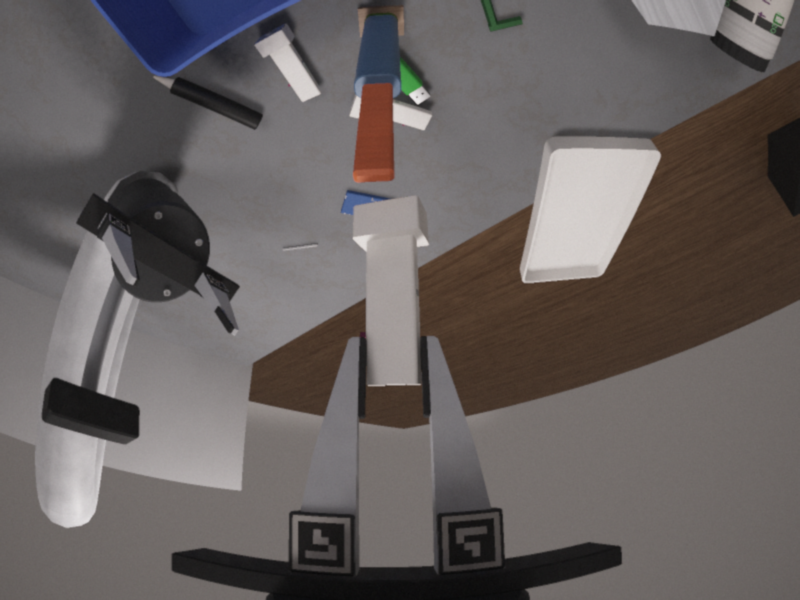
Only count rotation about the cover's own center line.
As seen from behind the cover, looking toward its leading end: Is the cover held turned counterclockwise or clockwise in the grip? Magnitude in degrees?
counterclockwise, 17°

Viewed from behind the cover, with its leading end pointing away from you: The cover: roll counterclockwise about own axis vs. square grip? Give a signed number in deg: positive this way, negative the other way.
17

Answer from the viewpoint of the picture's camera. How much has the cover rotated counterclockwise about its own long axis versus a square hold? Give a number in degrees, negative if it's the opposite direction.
17
